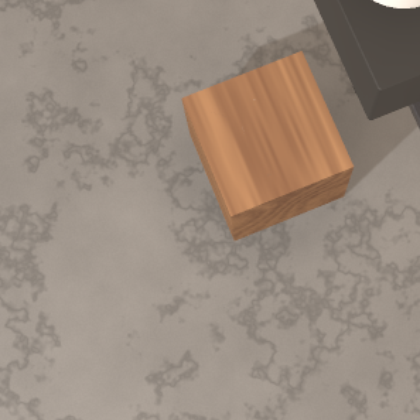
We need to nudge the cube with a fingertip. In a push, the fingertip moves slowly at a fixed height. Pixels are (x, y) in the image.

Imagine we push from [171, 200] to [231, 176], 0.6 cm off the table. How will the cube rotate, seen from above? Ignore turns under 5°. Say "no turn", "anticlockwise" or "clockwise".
no turn
